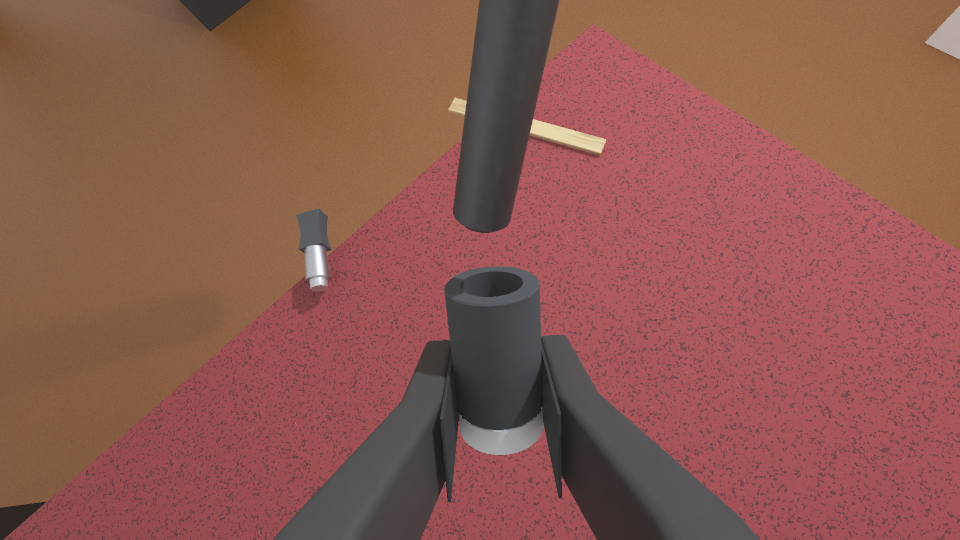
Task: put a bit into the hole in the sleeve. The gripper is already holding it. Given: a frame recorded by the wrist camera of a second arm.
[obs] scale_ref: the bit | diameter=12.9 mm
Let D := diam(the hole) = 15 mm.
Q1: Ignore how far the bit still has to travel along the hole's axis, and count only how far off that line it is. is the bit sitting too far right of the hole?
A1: no
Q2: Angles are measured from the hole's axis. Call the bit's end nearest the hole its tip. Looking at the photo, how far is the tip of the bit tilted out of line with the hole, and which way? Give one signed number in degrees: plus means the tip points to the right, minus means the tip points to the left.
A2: -12.2°
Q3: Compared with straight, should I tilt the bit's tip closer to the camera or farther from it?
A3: Closer to the camera.
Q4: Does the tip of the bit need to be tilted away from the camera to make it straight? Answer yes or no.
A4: no
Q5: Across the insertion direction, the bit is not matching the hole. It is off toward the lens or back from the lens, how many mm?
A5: Toward the lens, 1.2 mm.
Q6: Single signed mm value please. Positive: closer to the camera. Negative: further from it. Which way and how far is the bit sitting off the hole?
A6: 1.2
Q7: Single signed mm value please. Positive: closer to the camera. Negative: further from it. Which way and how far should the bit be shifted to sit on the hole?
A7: -1.2
